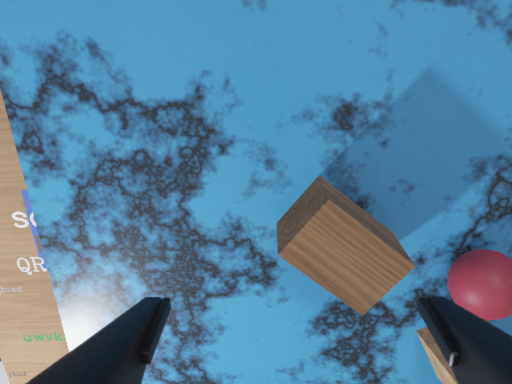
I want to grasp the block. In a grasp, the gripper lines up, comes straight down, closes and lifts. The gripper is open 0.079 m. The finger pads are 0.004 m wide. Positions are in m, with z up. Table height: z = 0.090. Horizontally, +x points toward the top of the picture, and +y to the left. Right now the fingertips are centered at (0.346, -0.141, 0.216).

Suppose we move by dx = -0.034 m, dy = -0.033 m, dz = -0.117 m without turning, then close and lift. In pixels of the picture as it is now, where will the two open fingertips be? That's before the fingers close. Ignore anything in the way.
(271, 236) and (398, 235)

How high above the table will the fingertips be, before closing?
0.009 m

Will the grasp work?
Yes.
